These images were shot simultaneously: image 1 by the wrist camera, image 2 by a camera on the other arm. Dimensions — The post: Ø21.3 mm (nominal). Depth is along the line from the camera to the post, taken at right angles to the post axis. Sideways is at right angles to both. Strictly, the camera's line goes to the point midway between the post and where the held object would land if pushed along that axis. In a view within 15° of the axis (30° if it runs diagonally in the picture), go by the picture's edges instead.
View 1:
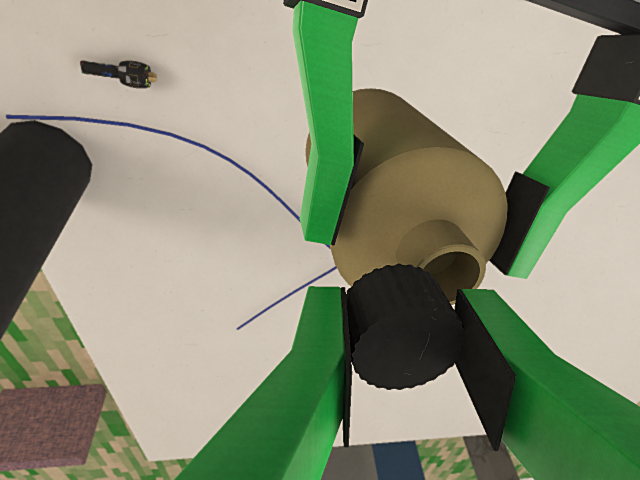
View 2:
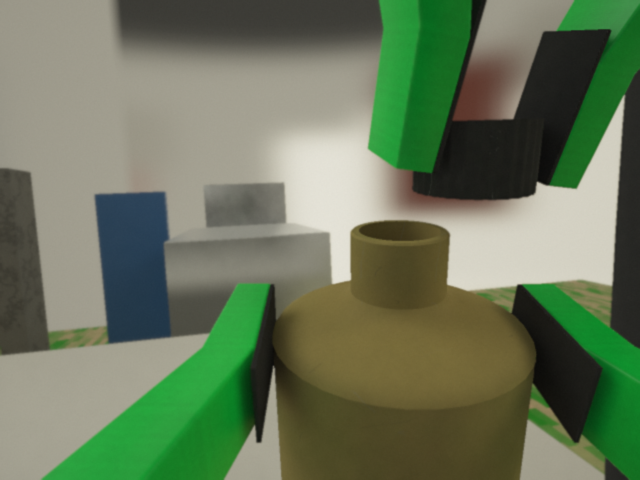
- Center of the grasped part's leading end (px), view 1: (390, 305)
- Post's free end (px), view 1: (448, 278)
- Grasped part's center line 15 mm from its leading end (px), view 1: (409, 350)
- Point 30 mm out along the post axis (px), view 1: (505, 365)
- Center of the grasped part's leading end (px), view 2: (471, 190)
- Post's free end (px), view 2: (399, 230)
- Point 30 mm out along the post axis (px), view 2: (402, 82)
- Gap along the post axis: 7.3 mm
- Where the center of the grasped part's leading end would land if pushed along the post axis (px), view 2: (468, 221)
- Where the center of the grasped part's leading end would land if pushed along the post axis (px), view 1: (382, 287)
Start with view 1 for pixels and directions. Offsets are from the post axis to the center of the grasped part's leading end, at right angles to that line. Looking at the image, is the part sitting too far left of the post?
Yes
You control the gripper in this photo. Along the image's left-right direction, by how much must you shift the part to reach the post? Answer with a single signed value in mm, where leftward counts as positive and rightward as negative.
-16.6 mm
